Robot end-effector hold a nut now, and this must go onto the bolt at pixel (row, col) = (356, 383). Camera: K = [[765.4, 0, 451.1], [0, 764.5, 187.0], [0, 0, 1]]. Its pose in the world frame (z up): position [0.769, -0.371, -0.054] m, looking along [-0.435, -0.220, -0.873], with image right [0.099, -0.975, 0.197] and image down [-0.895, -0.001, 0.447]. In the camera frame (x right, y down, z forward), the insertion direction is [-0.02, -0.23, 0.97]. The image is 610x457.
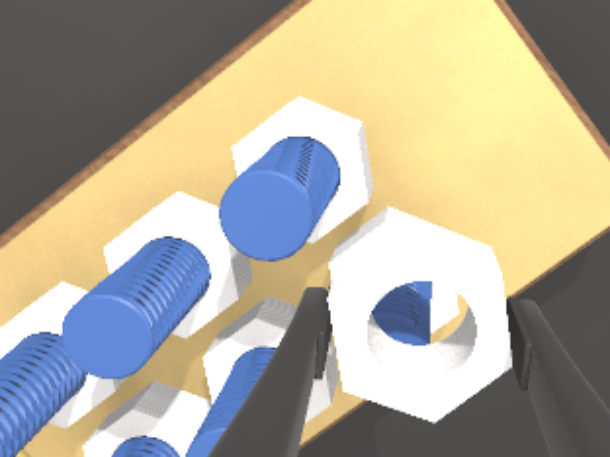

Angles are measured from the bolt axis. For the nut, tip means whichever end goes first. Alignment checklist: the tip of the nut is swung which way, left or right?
left
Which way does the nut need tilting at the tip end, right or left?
Right
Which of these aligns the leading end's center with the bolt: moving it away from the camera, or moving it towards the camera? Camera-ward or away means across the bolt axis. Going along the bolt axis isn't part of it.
away
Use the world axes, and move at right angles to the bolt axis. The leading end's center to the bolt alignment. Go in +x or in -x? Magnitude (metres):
0.0141 m -x
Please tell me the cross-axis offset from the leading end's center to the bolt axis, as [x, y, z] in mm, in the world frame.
[-14.1, 6.9, 1.9]
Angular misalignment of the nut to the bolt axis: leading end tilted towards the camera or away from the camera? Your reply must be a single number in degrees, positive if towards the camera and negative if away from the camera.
-0.5
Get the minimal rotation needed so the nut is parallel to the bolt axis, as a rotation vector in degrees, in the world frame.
[-3, 0, 1]
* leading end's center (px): [419, 299]
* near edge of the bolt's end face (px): [388, 317]
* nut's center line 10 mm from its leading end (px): [420, 318]
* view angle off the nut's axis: 21.3°
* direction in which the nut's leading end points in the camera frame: [-0.07, -0.22, 0.97]
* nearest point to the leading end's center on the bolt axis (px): [383, 361]
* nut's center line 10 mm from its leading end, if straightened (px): [418, 318]
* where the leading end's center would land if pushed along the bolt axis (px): [419, 295]
